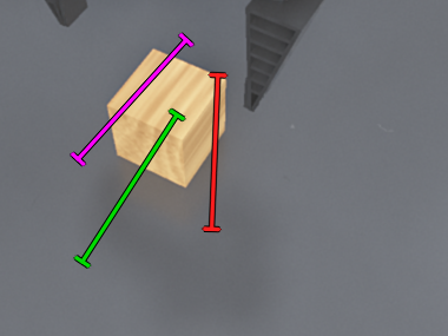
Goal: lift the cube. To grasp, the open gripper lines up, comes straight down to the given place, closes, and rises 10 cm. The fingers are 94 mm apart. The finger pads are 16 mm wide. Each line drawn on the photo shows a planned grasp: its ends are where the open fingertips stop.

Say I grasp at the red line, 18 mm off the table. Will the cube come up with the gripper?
No.
